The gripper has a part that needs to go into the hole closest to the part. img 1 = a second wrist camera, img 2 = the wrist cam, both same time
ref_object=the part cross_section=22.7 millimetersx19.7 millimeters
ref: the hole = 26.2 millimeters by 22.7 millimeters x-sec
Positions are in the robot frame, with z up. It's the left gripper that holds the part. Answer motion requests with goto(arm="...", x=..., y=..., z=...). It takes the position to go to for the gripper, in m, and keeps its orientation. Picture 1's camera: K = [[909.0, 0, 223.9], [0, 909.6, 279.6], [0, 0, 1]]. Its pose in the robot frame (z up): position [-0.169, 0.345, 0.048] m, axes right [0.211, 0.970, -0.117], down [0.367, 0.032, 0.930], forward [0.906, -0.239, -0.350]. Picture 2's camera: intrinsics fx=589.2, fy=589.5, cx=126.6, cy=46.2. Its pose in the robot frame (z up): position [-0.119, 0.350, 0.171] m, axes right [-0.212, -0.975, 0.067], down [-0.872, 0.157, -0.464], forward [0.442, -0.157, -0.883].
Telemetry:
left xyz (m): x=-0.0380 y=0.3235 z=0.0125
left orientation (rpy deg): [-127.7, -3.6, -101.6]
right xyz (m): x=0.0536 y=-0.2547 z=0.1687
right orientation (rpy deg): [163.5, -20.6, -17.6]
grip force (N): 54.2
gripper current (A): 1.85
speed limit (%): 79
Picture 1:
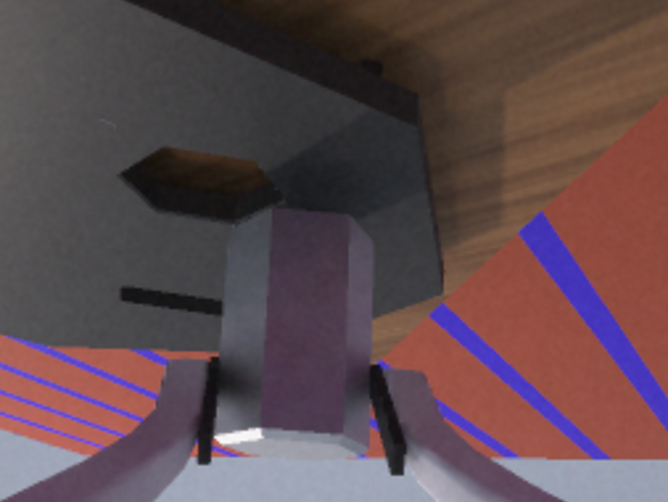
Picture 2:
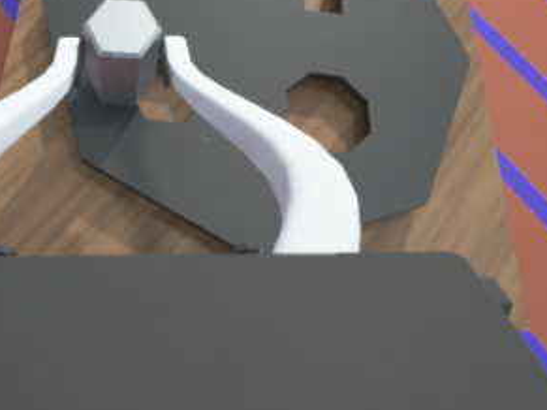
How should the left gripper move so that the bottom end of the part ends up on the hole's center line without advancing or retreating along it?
goto(arm="left", x=-0.0432, y=0.3081, z=0.0125)
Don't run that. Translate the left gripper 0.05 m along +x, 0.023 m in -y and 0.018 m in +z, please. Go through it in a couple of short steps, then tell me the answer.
Now at x=-0.0380 y=0.3235 z=0.0125
Move by x=0.0500 y=-0.0230 z=0.0180
x: -0.0380 + 0.0500 = 0.0120
y: 0.3235 - 0.0230 = 0.3005
z: 0.0125 + 0.0180 = 0.0305
So: goto(arm="left", x=0.0120, y=0.3005, z=0.0305)
